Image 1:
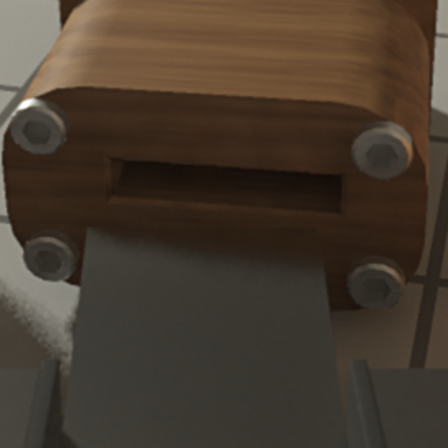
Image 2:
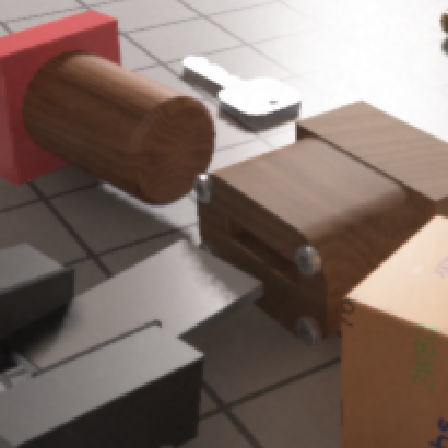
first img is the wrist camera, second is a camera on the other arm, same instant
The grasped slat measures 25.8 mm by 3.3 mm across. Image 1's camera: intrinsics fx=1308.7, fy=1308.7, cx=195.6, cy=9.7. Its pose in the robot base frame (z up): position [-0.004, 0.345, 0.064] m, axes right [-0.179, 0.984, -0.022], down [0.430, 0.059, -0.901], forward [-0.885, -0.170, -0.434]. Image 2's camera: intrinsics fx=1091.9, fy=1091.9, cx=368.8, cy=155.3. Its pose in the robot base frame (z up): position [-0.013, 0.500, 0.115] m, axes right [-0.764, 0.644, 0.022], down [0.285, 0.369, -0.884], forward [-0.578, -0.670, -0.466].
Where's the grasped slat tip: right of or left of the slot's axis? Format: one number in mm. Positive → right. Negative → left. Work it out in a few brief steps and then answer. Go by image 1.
Leading end at [202, 238], slot at [223, 188]
Gap along the axis ≈ 10.2 mm
Pushed straight in, it lands at [216, 188]
Its miss has a component of 7.5 px left
Scale that way ≈ 8.37 px/mm
Offset = 7.5 / 8.37 = 0.9 mm
So: -0.9
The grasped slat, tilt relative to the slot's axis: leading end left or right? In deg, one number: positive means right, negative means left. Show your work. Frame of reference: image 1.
Leading end at [202, 238]
30 mm back along its center line: [204, 434]
If it were straight, that would be at [151, 428]
The difference has a component of 52.6 px right
At about 10.85 px/mm, that's 52.6 / 10.85 = 4.8 mm
Its tail end leans asin(4.8 / 30) = 9° that way, so its leading end points left
So: -9
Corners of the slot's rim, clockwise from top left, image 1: [108, 161], [341, 177], [340, 216], [111, 199]
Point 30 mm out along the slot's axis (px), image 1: [180, 355]
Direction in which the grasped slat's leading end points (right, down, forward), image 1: [0.00, -0.44, 0.90]
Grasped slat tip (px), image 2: [222, 266]
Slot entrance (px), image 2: [261, 252]
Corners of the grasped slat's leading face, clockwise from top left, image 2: [184, 238], [263, 282], [263, 294], [184, 250]
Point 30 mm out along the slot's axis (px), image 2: [149, 299]
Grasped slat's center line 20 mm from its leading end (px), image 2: [154, 305]
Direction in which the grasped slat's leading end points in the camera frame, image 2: [0.64, -0.36, 0.68]
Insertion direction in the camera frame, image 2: [0.75, -0.29, 0.59]
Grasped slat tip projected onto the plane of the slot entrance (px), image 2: [259, 250]
